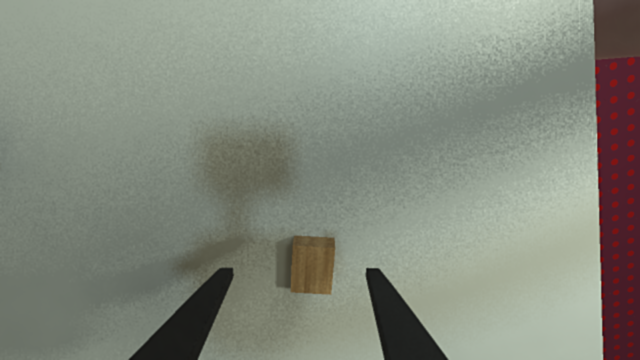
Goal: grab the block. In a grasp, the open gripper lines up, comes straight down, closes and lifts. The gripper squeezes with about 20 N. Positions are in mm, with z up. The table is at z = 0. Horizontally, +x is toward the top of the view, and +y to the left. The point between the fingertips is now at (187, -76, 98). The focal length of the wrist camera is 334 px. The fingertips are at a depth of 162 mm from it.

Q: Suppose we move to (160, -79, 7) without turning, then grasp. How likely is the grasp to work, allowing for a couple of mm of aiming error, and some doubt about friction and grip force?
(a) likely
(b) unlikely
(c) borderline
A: c
